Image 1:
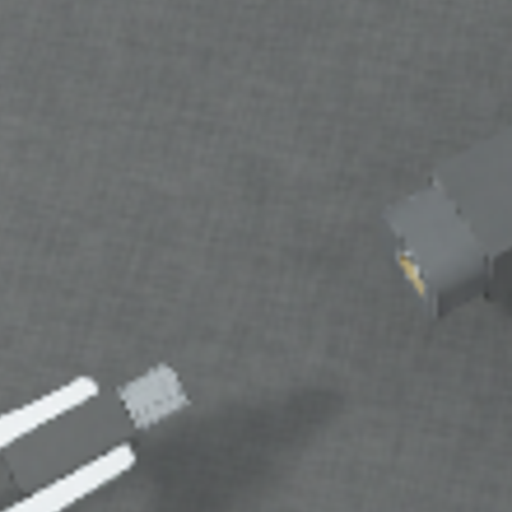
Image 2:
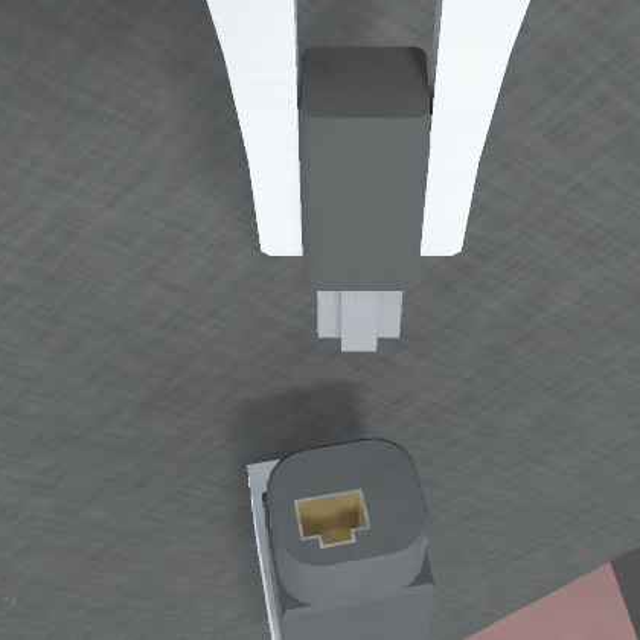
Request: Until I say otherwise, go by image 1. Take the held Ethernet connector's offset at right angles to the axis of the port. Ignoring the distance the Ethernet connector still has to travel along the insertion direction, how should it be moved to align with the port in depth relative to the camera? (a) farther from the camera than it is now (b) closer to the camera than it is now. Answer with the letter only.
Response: a
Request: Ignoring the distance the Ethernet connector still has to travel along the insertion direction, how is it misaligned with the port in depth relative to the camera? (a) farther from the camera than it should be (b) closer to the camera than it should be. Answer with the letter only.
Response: b
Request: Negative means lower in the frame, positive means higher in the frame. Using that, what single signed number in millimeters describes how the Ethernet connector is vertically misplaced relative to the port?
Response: +4.4 mm
